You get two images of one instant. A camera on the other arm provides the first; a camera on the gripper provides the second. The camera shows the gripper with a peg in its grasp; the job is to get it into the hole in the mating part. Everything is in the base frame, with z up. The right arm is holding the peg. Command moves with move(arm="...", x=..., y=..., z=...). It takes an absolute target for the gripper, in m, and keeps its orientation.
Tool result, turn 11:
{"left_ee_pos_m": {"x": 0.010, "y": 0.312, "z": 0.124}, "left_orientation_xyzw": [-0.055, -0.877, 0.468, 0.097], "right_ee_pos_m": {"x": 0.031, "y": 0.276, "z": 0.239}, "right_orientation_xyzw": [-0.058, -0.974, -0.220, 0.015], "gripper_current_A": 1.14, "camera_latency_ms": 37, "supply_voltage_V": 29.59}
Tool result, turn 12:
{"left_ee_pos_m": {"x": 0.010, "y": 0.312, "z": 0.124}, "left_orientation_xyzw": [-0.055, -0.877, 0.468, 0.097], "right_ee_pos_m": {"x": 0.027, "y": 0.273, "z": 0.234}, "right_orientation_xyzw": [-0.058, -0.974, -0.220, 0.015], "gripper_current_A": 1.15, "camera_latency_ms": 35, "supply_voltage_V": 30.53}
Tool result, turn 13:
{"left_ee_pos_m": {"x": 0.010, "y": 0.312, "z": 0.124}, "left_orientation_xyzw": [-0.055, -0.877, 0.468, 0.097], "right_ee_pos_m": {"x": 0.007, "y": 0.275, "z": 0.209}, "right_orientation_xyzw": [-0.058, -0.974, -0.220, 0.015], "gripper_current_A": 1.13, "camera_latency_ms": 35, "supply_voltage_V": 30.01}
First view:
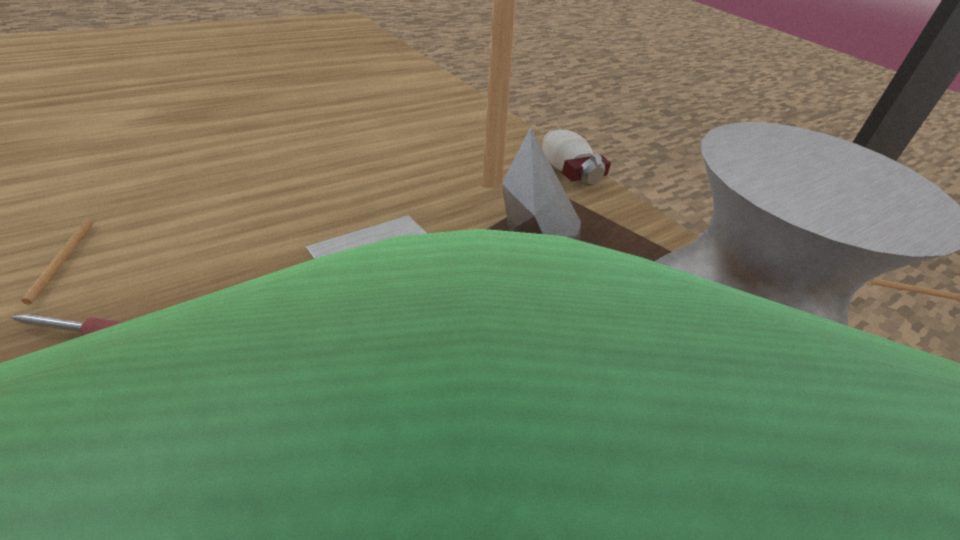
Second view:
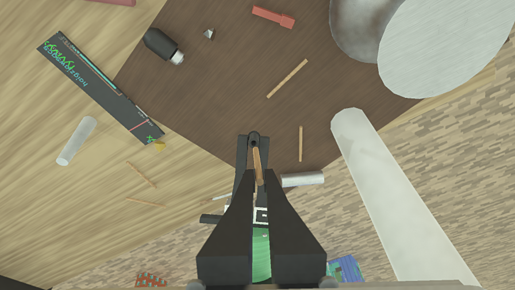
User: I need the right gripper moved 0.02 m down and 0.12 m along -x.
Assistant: move(arm="right", x=-0.113, y=0.275, z=0.189)

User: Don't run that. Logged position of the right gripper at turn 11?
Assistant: {"x": 0.031, "y": 0.276, "z": 0.239}

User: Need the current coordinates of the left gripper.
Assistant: {"x": 0.010, "y": 0.312, "z": 0.124}
